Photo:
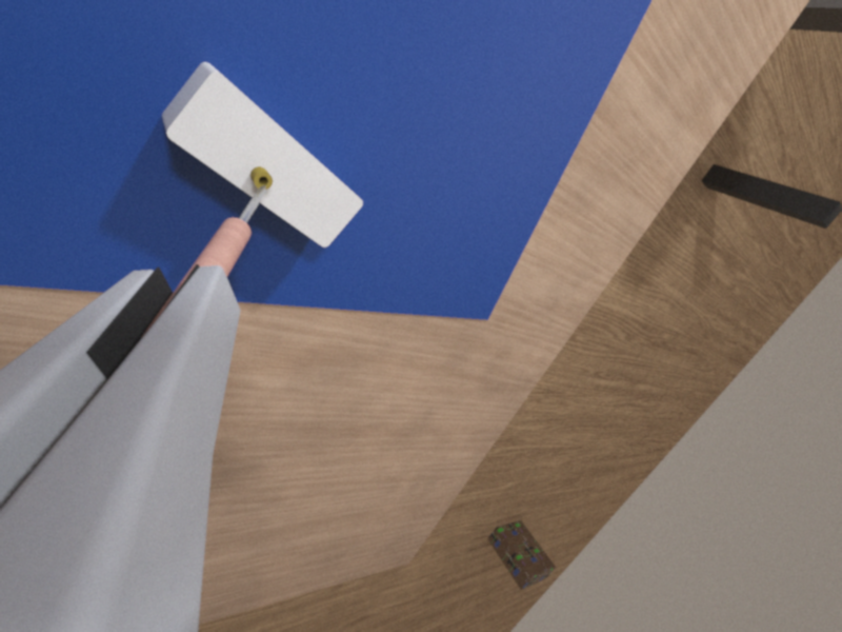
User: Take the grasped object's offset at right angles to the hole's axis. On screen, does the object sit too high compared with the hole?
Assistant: No
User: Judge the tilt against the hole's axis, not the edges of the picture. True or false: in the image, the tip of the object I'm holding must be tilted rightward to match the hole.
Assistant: False
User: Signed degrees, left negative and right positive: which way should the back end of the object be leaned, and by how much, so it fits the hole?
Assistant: +27°
